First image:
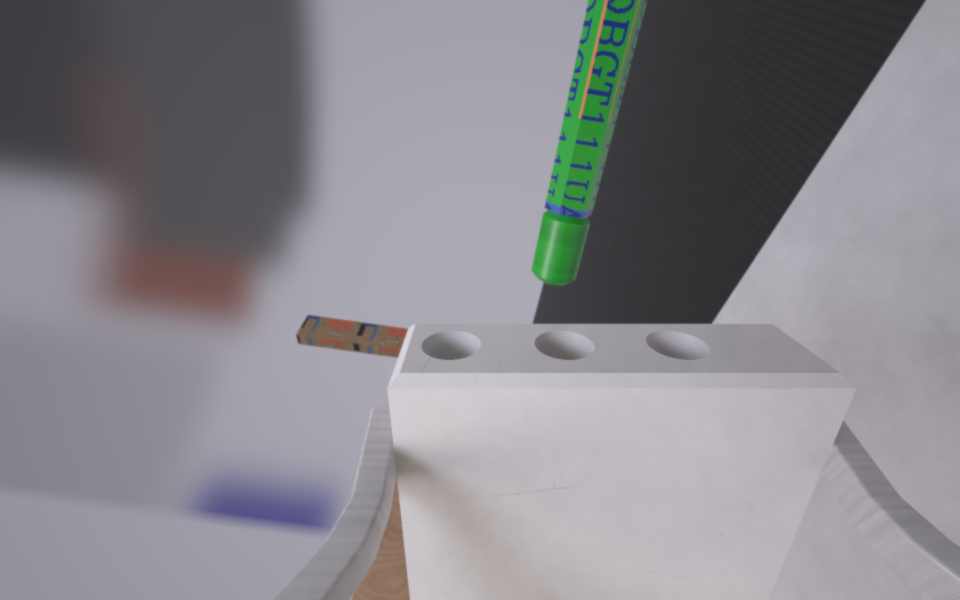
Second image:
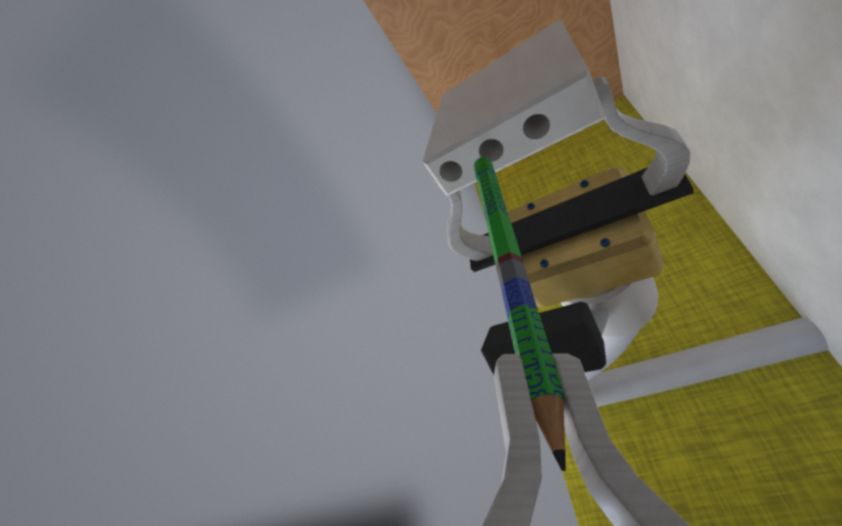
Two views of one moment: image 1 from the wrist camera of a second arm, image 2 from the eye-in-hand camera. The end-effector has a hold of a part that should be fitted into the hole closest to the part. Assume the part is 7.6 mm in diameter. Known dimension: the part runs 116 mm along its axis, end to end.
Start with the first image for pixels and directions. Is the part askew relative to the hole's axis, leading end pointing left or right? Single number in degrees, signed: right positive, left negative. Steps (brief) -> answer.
Leading end at (552, 278)
30 mm back along its center line: (598, 83)
If it were straight, that would be at (565, 81)
The difference has a component of 32.7 px right
At about 7.21 px/mm, that's 32.7 / 7.21 = 4.5 mm
Its back end leans asin(4.5 / 30) = 9° that way, so its leading end points left
Answer: -9
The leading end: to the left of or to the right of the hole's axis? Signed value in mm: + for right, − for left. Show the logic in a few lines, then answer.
Leading end at (552, 278), hole at (564, 344)
Gap along the axis ≈ 12.0 mm
Pushed straight in, it lands at (547, 340)
Its miss has a component of 16.5 px left
Scale that way ≈ 5.63 px/mm
Offset = 16.5 / 5.63 = 2.9 mm
Answer: -2.9
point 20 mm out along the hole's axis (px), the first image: (573, 234)
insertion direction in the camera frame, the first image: [0.00, 0.92, 0.40]
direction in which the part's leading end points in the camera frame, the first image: [-0.15, 0.89, 0.42]
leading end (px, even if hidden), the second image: (482, 164)
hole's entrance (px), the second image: (491, 150)
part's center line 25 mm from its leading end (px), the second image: (491, 195)
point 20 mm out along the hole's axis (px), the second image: (490, 174)
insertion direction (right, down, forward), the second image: [0.14, -0.68, 0.72]
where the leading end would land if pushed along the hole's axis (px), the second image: (483, 150)
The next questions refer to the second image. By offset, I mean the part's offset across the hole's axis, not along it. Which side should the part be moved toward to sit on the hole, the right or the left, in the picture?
right
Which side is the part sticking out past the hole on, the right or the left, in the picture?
left
